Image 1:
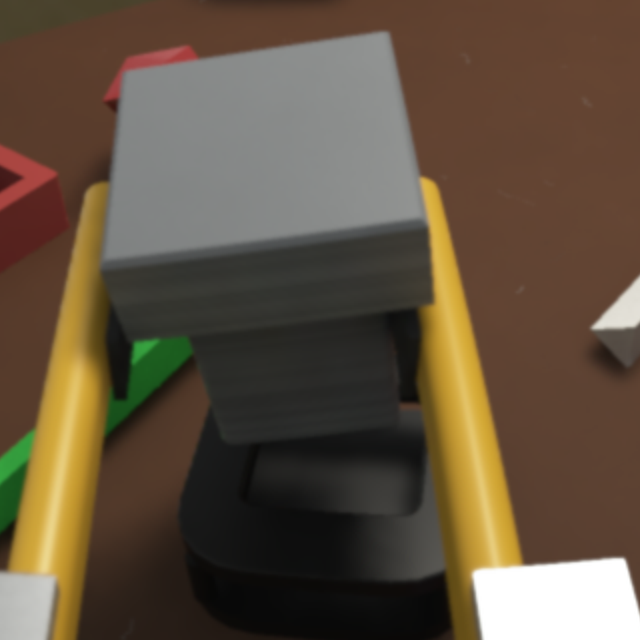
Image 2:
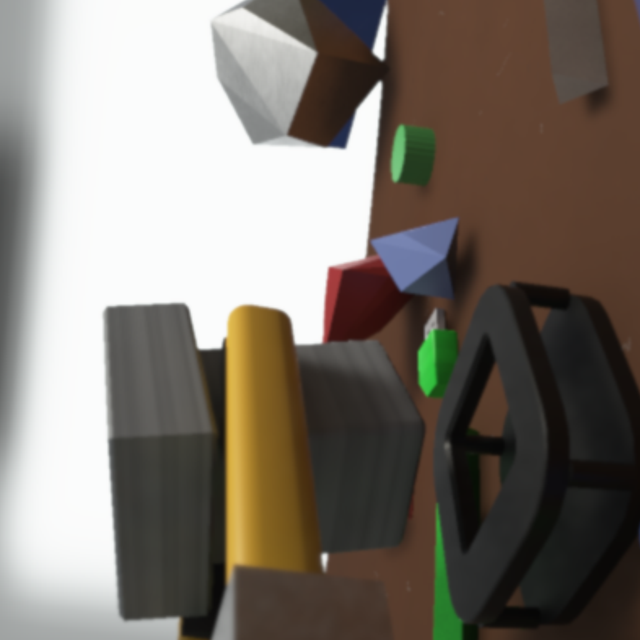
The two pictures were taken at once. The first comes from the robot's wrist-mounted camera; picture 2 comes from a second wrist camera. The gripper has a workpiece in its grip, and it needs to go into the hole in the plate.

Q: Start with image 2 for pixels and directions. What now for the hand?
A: Tilt the workpiece's tail end 8.8° up in the image and 5.4° farther from the camera, pivoting on its tip. Twist it 10.9° clockwise, as seen from its tail end. Move the workpiece 1.1 mm up in the image and 7.3 mm closer to the camera. Then slide it straight in.

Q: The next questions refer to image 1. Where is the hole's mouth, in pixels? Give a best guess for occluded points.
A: (339, 443)

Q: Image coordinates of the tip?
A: (307, 368)

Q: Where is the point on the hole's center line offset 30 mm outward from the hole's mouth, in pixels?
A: (331, 335)

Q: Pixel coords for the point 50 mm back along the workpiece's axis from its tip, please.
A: (268, 187)

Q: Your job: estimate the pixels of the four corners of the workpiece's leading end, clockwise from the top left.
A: (228, 317), (379, 297), (395, 424), (229, 443)

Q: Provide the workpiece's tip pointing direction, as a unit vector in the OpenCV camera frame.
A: [0.19, 0.75, 0.63]

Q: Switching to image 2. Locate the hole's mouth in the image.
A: (476, 444)

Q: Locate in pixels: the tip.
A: (392, 442)

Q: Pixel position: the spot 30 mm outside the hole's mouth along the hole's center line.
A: (340, 432)

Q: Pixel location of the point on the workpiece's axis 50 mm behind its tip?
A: (163, 457)

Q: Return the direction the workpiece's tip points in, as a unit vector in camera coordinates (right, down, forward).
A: [0.99, -0.05, 0.10]

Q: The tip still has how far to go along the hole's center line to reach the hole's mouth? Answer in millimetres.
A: 16.9 mm

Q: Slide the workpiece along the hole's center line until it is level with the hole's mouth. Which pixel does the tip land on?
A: (465, 448)

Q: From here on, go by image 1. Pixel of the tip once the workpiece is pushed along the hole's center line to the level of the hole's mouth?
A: (312, 426)
